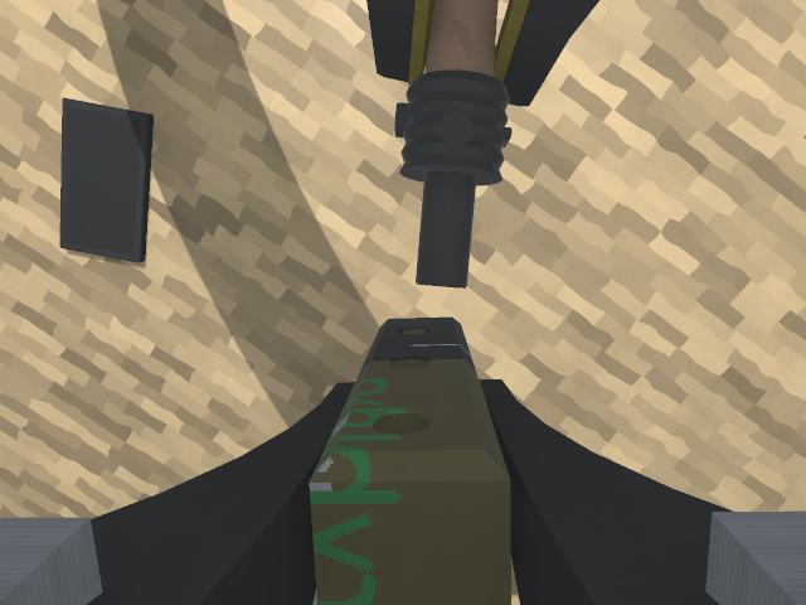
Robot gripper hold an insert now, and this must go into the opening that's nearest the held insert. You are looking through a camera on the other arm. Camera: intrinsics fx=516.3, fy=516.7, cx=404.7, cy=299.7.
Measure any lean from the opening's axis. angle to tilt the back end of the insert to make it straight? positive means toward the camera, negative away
+6°

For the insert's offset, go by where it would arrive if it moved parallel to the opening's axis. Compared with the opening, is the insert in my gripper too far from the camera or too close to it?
It's too far from the camera.

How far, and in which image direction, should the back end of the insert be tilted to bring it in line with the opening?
7° to the left

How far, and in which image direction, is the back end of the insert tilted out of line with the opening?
7° to the right

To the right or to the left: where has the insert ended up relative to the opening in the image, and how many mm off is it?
To the right, 5.3 mm
